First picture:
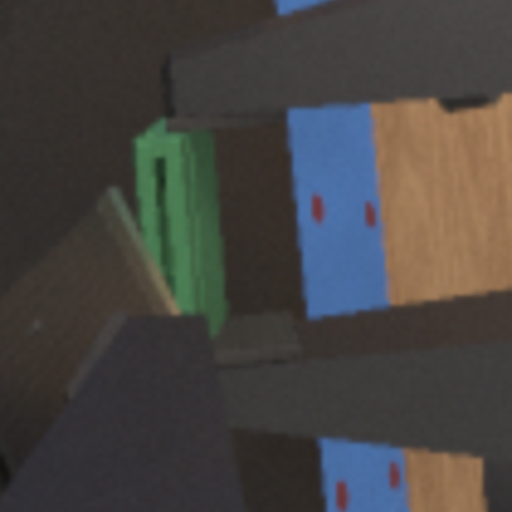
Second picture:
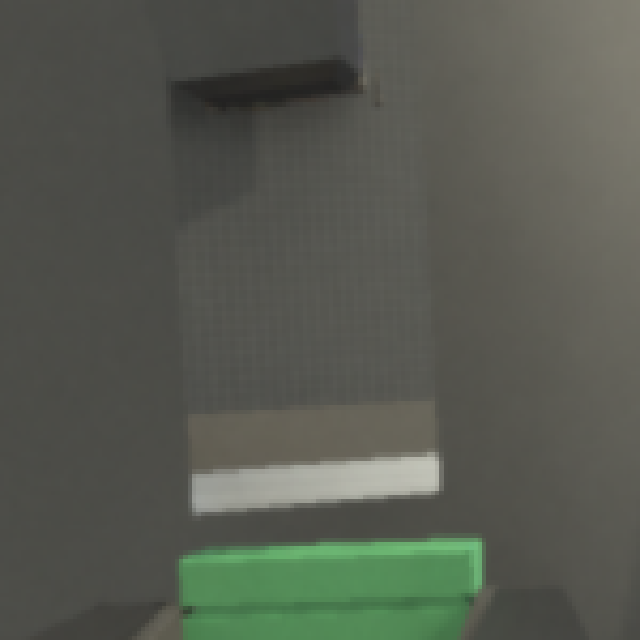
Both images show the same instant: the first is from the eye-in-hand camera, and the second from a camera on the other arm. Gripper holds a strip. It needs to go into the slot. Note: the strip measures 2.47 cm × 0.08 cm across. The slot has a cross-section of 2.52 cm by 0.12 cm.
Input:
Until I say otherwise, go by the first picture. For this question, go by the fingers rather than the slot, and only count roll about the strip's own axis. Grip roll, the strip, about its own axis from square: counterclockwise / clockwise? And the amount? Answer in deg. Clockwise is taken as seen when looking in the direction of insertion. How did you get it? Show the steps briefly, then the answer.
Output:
Across its tip, its midline runs from [114, 189] to [202, 361]
Square in the fingers, that would run from [150, 180] to [166, 370]
So it's rolled about 22° counterclockwise
=> 22 deg counterclockwise
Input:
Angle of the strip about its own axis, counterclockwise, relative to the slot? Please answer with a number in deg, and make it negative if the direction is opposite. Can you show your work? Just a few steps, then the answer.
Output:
Across its tip, its midline runs from [114, 189] to [202, 361]
Matched to the slot, that would run from [150, 180] to [166, 370]
So it's rolled about 22° counterclockwise
=> 22
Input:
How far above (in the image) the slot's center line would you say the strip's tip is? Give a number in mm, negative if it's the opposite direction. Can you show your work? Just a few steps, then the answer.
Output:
Tip at [158, 276], slot at [165, 256]
Gap along the axis ≈ 5.0 mm
Pushed straight in, it lands at [167, 265]
Its miss has a component of 8.5 px toward the bottom of the picture
Scale that way ≈ 7.68 px/mm
Offset = 8.5 / 7.68 = 1.1 mm
=> -1.1
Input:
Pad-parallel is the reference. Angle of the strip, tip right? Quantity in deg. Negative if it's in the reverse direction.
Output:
-2
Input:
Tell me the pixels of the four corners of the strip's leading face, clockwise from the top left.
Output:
[111, 190], [117, 187], [204, 359], [199, 362]
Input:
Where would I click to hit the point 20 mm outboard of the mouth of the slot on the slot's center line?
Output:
[128, 303]
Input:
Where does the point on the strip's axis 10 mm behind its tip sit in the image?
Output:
[143, 299]
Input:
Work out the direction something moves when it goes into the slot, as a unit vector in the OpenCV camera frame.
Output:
[-0.02, -0.13, 0.99]
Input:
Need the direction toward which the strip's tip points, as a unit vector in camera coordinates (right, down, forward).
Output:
[-0.06, -0.13, 0.99]
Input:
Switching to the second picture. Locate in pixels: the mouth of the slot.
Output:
[334, 548]
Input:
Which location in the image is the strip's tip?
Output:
[321, 501]
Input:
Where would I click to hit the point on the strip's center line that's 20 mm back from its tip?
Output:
[310, 311]
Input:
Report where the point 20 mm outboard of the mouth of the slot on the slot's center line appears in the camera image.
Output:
[326, 358]
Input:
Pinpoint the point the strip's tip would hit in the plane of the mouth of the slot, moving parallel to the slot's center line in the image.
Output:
[323, 548]
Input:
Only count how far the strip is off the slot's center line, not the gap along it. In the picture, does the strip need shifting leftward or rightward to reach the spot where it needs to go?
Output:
It needs shifting rightward.
